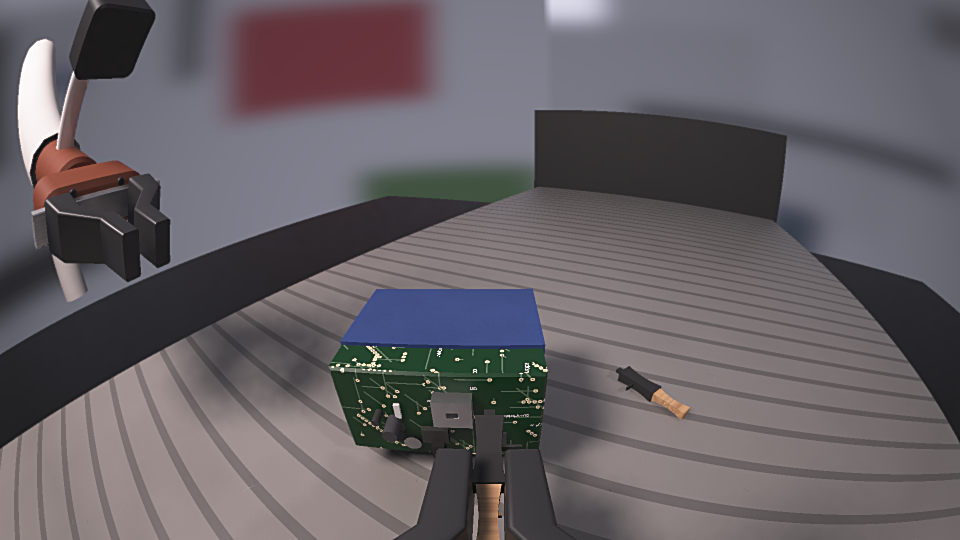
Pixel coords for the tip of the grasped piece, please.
(489, 411)
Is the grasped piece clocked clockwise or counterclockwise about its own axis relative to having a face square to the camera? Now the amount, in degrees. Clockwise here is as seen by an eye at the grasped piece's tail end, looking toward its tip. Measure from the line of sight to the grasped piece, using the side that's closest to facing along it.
Unclear from this view: somewhere between 23 deg clockwise and 9 deg counterclockwise. I'd look again from closer, or from another side.
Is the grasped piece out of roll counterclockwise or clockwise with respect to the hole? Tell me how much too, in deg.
Unclear from this view: somewhere between 28 deg clockwise and 5 deg counterclockwise. A closer look or another angle would help.
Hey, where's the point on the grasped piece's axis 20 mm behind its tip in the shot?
(488, 461)
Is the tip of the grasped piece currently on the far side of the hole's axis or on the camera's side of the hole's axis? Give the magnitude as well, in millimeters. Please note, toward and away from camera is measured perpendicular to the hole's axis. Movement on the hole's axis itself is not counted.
5.0 mm to the camera's side
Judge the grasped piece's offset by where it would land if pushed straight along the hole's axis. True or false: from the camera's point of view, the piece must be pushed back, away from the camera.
True
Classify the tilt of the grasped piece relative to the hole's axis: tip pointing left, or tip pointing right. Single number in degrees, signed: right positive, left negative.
-1
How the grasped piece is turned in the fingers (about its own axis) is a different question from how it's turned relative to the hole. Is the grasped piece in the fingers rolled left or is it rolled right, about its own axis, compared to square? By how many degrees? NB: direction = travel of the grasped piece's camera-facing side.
Can't tell exactly from this view: probably between 8 deg left and 24 deg right. A closer look or another angle would help.
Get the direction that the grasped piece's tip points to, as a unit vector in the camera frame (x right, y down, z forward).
[0.01, -0.45, 0.90]
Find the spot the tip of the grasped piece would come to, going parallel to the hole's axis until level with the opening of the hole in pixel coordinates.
(489, 409)
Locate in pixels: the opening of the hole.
(451, 416)
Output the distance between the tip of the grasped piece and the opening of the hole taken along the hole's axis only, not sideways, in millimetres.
0.9
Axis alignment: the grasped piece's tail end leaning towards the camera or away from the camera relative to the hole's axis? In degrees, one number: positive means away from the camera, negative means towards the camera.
4
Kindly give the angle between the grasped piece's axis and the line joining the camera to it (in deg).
49
